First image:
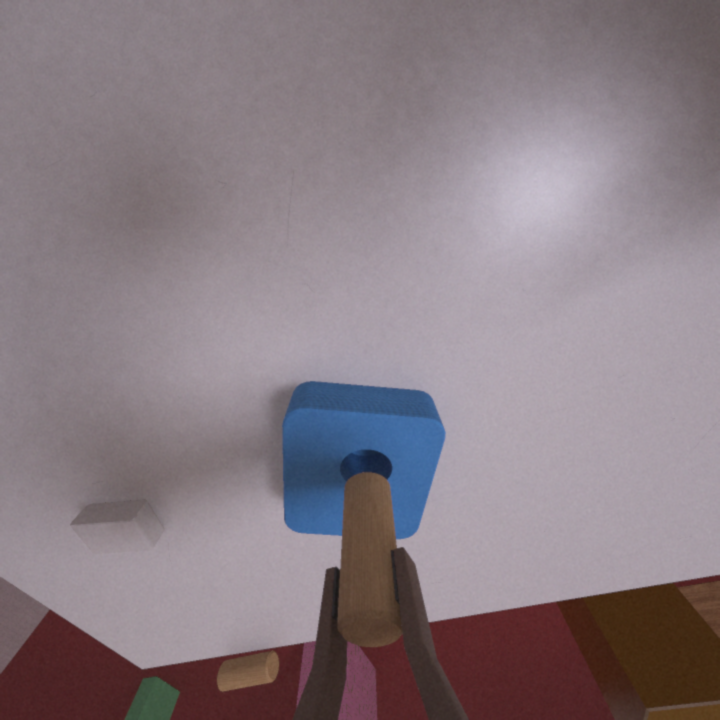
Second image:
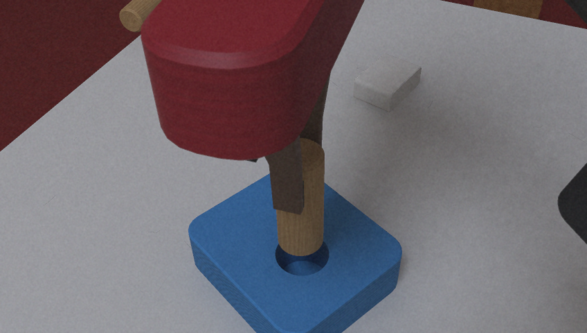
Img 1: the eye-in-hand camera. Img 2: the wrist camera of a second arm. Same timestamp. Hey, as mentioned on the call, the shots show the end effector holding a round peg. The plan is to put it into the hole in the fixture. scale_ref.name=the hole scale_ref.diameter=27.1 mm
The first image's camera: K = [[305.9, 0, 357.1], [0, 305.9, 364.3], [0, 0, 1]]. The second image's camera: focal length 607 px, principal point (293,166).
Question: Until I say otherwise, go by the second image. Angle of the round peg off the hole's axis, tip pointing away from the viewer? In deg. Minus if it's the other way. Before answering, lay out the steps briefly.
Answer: If it were straight, the round peg would be seen about 39° from end-on
It's seen about 40° from end-on
Its tail end leans 40 - 39 = 1° away from the viewer, so its tip points toward the viewer
Final answer: -1
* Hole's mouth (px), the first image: (366,469)
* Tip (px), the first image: (367,486)
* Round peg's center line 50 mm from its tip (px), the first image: (370,605)
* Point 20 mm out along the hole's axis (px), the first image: (367,502)
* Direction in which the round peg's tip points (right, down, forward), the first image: [0.00, -0.46, 0.89]
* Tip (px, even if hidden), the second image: (300,240)
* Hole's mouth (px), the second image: (302,253)
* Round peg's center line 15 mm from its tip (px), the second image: (300,219)
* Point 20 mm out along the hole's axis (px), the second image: (301,227)
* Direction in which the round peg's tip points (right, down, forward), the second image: [0.02, 0.73, 0.69]
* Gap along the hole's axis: 10.2 mm
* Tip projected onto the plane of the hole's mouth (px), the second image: (300,253)
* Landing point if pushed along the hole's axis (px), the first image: (366,470)
